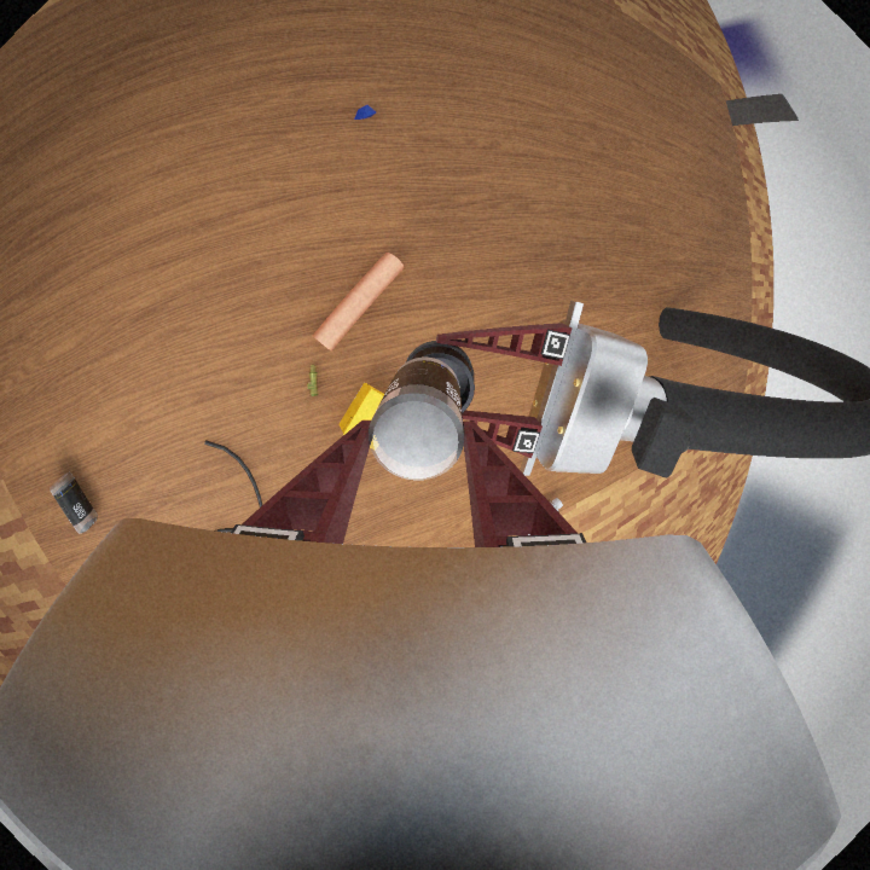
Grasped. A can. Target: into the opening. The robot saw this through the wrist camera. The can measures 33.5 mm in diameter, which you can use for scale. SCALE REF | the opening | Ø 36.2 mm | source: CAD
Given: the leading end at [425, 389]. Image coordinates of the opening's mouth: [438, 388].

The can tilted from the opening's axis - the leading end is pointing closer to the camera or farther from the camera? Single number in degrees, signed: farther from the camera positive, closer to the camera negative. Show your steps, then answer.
If it were straight, the can would be seen about 20° from end-on
It's seen about 18° from end-on
Its rear end leans 20 - 18 = 2° closer to the camera, so its leading end points farther from the camera
Answer: 2

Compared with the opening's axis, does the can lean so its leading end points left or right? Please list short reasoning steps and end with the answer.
Leading end at [425, 389]
50 mm back along its center line: [417, 430]
If it were straight, that would be at [421, 435]
The difference has a component of 3.9 px left
At about 2.74 px/mm, that's 3.9 / 2.74 = 1.4 mm
Its rear end leans asin(1.4 / 50) = 2° that way, so its leading end points right
Answer: right

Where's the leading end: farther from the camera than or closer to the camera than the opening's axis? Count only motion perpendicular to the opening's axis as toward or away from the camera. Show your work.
Leading end at [425, 389], opening at [438, 388]
Gap along the axis ≈ 26.0 mm
Pushed straight in, it lands at [427, 373]
Its miss has a component of 14.5 px closer to the camera
Scale that way ≈ 1.68 px/mm
Offset = 14.5 / 1.68 = 8.6 mm
Answer: closer
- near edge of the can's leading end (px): [426, 360]
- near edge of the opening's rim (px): [439, 358]
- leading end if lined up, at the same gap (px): [438, 406]
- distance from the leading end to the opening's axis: 10.9 mm
